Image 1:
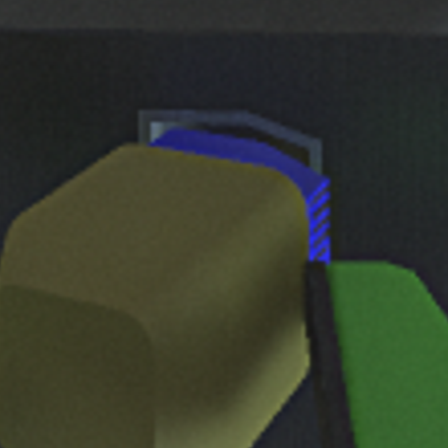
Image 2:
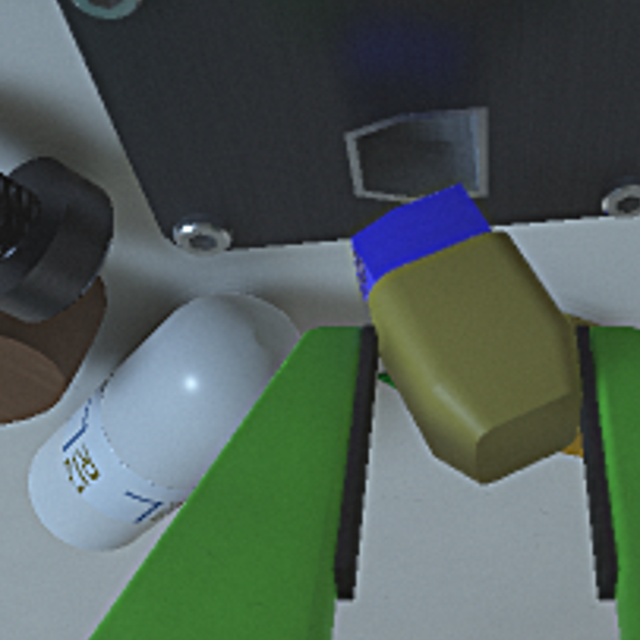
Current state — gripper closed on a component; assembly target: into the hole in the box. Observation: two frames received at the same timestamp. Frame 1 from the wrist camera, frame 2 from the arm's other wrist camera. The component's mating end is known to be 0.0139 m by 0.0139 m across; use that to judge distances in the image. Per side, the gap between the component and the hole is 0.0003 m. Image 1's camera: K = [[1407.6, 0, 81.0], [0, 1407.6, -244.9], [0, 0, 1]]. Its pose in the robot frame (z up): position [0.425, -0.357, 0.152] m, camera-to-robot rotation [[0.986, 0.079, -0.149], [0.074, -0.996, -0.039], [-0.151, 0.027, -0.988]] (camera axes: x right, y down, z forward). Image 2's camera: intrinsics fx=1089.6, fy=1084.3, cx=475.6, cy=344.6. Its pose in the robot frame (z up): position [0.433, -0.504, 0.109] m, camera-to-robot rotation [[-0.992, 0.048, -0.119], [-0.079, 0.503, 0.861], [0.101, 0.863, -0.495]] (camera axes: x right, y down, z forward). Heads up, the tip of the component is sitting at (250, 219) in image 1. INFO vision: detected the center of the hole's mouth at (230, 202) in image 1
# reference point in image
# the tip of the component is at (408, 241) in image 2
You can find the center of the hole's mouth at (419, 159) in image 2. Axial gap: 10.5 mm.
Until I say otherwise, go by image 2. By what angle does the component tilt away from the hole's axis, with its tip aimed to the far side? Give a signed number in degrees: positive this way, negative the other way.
+3

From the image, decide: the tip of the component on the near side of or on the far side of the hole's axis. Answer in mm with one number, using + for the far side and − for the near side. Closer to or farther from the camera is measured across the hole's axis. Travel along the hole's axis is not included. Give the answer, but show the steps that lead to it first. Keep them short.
Image 2: tip at (408, 241), hole at (419, 159)
Image 1: tip at (250, 219), hole at (230, 202)
Let g be the gap along the axis, d the offset away from image 2's camera, and s the offset to the right in image 2
s ≈ -2.2 mm
In image 2 it looks 9.4 mm out along the axis: 0.77 g + 0.64 d + 0.01 s = 9.4
In image 1 it looks 1.1 mm out along the axis: 0.33 g - 0.93 d + 0.13 s = 1.1
Solving: g = 10.4 mm, d = 2.2 mm
=> +2.2

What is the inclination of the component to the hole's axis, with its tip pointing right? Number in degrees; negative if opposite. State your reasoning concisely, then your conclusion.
Tip at (408, 241)
20 mm back along its center line: (485, 368)
If it were straight, that would be at (421, 390)
The difference has a component of 66.2 px right
At about 9.17 px/mm, that's 66.2 / 9.17 = 7.2 mm
Its rear end leans asin(7.2 / 20) = 21° that way, so its tip points left
=> -21

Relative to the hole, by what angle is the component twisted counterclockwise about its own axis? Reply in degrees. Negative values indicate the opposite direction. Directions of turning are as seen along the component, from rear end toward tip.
-1

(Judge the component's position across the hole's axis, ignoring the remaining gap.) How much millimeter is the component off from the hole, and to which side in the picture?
2.2 mm to the left
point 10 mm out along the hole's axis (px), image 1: (225, 242)
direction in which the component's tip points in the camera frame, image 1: [0.50, -0.08, 0.86]
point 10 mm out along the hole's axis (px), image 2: (425, 226)
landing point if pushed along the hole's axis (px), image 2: (402, 172)
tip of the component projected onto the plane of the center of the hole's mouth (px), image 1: (254, 179)

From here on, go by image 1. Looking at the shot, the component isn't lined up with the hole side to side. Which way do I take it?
Left

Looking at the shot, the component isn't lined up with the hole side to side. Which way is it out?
Right
